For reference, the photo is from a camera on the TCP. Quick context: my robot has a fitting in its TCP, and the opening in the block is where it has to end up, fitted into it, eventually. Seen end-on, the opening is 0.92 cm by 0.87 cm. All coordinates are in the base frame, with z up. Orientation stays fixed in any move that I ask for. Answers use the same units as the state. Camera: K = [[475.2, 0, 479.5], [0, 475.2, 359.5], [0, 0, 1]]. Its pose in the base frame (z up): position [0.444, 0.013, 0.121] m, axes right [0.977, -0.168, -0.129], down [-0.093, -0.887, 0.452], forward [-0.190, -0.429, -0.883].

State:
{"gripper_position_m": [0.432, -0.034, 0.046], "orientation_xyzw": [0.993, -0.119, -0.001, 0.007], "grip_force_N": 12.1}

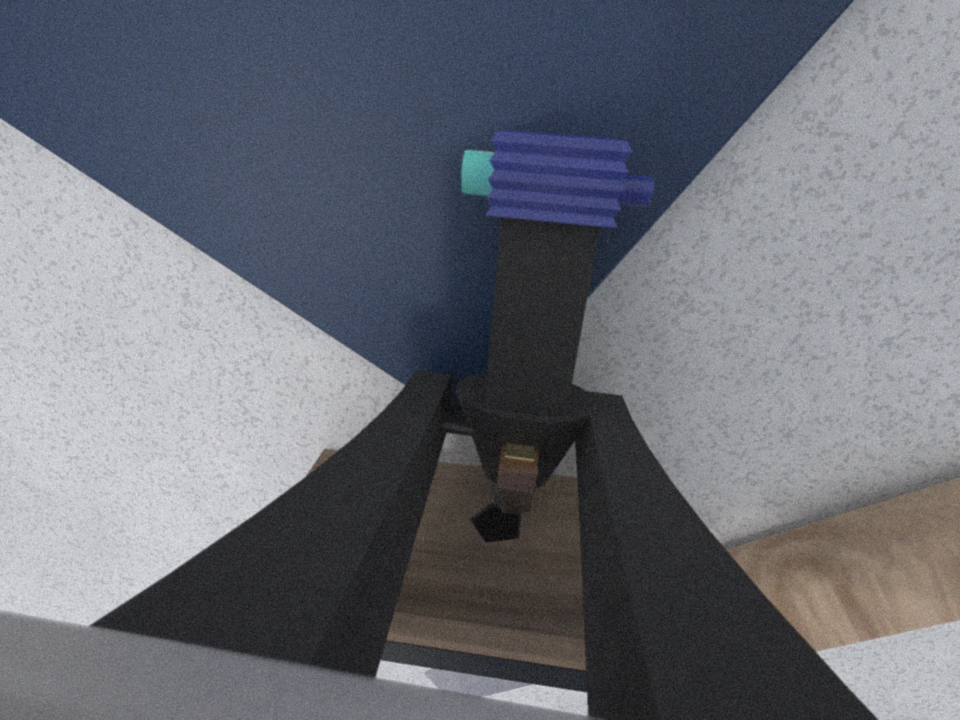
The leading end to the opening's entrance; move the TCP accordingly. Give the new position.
[0.429, -0.036, 0.049]
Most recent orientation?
[0.993, -0.119, -0.001, 0.007]
